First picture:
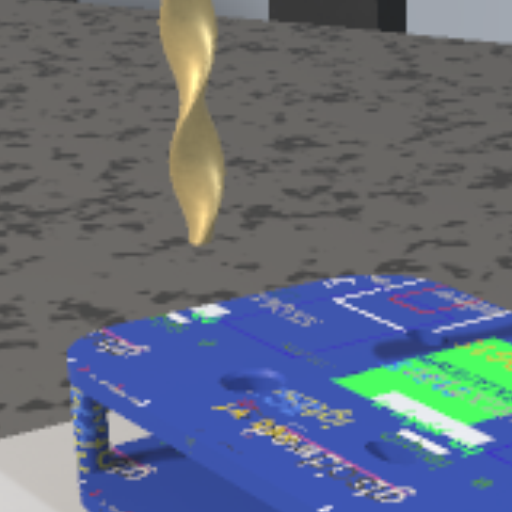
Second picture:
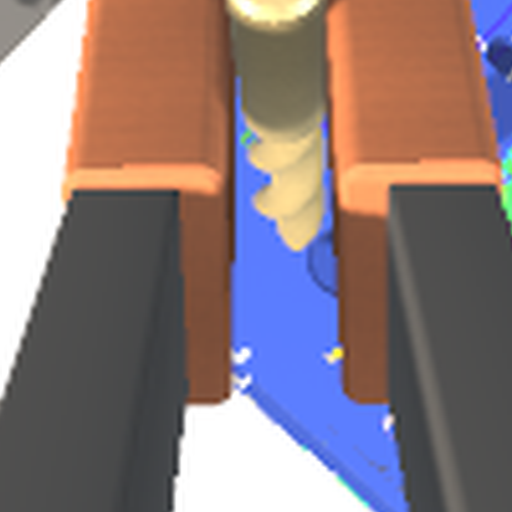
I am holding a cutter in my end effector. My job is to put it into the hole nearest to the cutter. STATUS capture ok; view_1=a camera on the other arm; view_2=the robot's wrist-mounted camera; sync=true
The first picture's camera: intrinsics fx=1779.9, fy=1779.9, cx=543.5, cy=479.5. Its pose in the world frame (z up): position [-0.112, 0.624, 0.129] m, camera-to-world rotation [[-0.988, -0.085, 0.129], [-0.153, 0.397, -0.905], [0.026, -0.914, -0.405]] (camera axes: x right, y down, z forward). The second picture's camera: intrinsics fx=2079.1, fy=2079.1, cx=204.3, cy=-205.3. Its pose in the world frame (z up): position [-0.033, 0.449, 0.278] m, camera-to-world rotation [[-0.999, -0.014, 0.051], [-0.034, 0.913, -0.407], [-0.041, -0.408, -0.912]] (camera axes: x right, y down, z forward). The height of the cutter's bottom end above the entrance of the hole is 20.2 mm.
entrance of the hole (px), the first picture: (252, 380)
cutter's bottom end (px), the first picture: (201, 237)
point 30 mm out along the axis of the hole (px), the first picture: (243, 168)
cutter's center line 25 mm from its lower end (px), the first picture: (189, 50)
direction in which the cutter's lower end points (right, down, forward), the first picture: [-0.02, 0.92, 0.40]
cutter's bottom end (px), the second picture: (290, 217)
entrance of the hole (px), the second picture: (346, 257)
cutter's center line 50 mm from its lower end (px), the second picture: (281, 78)
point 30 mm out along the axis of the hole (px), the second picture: (353, 195)
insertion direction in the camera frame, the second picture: [0.04, 0.41, 0.91]
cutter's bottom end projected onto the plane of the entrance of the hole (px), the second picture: (291, 257)
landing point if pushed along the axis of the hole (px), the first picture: (208, 377)

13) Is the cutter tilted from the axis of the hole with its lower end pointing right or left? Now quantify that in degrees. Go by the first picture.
0°

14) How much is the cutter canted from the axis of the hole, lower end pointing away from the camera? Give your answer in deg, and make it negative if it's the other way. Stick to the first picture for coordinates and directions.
-1

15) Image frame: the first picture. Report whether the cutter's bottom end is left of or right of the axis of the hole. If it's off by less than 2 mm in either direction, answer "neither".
left

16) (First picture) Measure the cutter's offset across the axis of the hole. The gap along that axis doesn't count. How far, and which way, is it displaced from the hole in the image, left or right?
6.0 mm left

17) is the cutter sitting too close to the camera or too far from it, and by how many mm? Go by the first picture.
too far from the camera, 1.9 mm

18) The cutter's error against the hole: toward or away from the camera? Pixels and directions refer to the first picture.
Away
